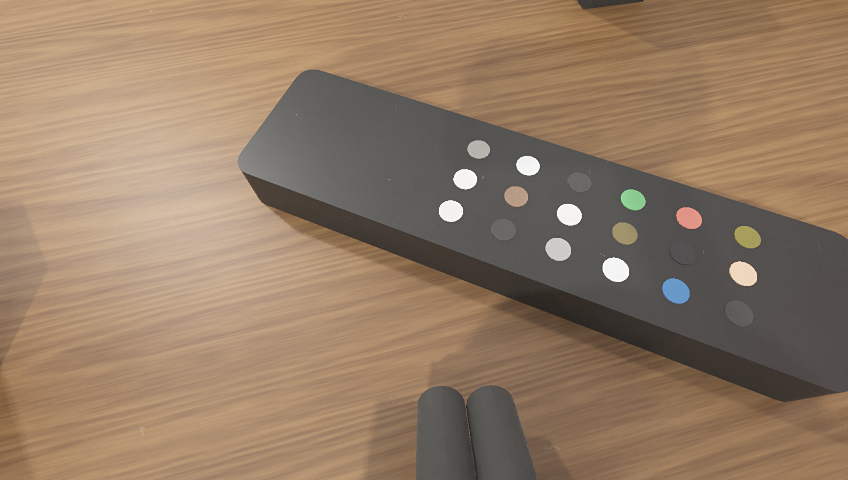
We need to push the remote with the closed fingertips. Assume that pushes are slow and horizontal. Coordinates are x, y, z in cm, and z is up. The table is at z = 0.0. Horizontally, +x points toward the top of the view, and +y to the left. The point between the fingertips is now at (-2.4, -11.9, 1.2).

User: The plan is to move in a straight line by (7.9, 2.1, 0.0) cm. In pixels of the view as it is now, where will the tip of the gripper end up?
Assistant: (392, 152)

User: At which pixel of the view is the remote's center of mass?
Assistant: (523, 216)

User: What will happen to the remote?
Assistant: It slides, and turns clockwise by about 20° (seen from above).

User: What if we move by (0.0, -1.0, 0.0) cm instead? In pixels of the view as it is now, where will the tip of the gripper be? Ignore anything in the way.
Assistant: (506, 405)

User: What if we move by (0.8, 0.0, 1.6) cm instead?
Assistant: (469, 359)

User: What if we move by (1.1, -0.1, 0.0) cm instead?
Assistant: (466, 362)
